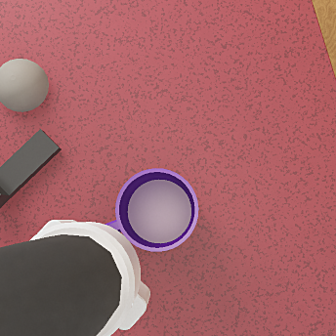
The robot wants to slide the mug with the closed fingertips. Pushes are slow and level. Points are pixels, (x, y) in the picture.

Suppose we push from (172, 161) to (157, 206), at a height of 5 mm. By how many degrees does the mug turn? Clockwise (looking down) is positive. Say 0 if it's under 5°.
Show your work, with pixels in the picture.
In the picture, it goes mostly down.
The center of mass is at (153, 212).
The push's line passes through the center of mass.
Pushing down, through the center of mass, slides it with almost no turn.
Answer: 0
